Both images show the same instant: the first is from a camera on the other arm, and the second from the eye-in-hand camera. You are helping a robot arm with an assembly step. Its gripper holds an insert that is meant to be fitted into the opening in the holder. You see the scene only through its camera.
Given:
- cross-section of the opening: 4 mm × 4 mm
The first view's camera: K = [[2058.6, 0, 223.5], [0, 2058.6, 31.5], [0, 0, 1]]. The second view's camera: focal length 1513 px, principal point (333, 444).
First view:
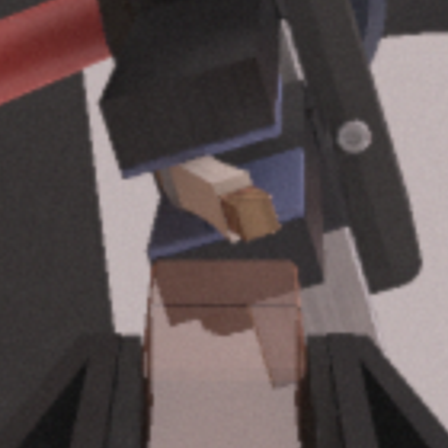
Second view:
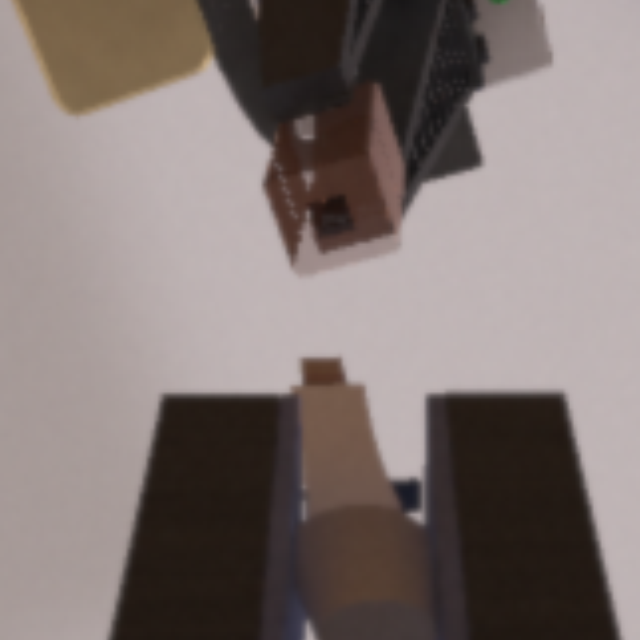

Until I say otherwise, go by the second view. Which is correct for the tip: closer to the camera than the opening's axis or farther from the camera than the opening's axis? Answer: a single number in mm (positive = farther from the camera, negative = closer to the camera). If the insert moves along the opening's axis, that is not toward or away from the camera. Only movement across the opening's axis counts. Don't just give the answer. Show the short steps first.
The second view: tip at (321, 376), opening at (331, 217)
The first view: tip at (257, 218), opening at (224, 328)
Let g be the gap along the axis, d the offset away from the second view's camera, and s the offset to the right in the second view
s ≈ 1.4 mm
In the second view it looks 13.9 mm out along the axis: 0.39 g + 0.92 d - 0.01 s = 13.9
In the first view it looks 3.2 mm across the axis (right is positive): 0.9 d + 0.44 s = 3.2
Solving: g = 28.9 mm, d = 2.9 mm
Answer: 2.9

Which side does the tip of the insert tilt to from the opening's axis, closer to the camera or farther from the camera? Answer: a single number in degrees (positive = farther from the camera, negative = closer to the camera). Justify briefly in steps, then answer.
If it were straight, the insert would be seen about 29° from end-on
It's seen about 16° from end-on
Its tail end leans 29 - 16 = 13° closer to the camera, so its tip points farther from the camera
Answer: 13

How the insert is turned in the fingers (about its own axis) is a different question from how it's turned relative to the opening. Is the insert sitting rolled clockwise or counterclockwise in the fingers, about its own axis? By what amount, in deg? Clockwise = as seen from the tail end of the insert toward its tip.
1 degree counterclockwise

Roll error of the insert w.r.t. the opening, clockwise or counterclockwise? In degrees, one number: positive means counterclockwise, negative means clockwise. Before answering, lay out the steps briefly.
Across its tip, its midline runs from (301, 376) to (340, 375)
Matched to the opening, that would run from (302, 382) to (339, 369)
So it's rolled about 17° clockwise
Answer: -17
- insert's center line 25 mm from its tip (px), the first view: (213, 191)
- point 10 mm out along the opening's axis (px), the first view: (224, 286)
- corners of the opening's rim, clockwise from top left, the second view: (306, 204), (343, 194), (355, 229), (318, 239)
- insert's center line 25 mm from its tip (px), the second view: (340, 467)
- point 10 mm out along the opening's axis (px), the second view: (324, 256)
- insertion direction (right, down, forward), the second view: [0.06, -0.51, 0.86]
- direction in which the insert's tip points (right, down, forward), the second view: [-0.06, -0.31, 0.95]
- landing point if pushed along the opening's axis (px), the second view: (340, 244)
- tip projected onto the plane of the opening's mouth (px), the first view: (263, 327)

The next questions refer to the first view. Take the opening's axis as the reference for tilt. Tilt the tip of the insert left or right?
Left
